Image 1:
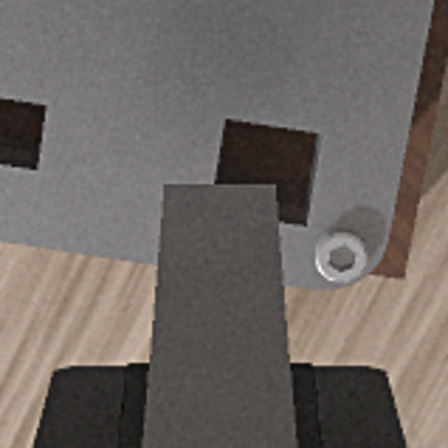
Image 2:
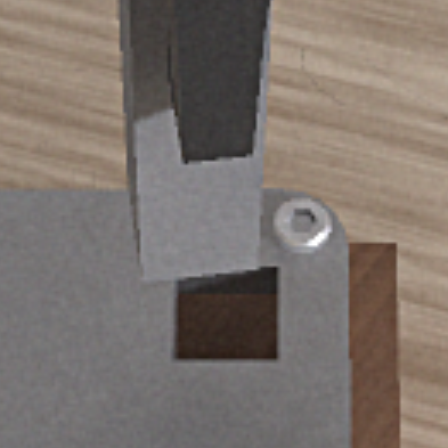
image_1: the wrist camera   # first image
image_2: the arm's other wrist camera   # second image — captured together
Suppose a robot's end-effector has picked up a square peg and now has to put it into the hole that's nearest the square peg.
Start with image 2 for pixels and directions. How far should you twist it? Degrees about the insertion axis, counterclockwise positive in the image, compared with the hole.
-9

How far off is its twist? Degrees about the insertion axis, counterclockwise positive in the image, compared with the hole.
+9

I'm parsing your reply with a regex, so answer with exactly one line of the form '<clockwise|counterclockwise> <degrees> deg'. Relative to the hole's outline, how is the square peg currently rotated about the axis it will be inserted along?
counterclockwise 9 deg

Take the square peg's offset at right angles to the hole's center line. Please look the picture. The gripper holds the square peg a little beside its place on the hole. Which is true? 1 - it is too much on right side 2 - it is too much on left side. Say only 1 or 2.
2

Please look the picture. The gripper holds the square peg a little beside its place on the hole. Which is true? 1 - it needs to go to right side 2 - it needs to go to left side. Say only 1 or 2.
1

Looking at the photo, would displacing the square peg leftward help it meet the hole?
No

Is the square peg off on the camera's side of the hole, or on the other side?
the camera's side

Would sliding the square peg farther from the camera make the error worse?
No

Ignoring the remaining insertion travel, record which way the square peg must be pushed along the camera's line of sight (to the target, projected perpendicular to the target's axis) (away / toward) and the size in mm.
Away, 5.4 mm
